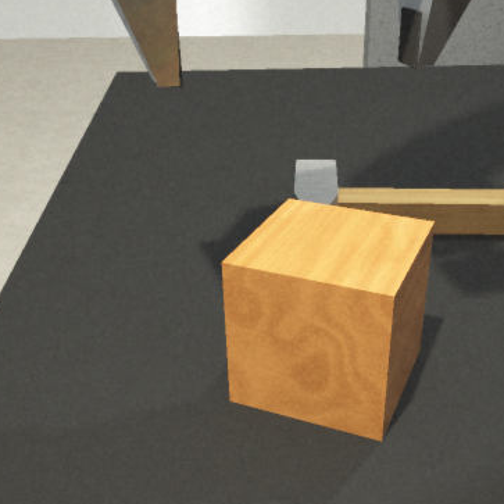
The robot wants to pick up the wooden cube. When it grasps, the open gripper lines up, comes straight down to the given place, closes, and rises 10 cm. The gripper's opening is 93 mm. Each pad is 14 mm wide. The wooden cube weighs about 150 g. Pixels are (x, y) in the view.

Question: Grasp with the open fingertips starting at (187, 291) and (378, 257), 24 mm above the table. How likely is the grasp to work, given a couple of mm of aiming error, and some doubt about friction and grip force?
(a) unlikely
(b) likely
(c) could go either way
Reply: a
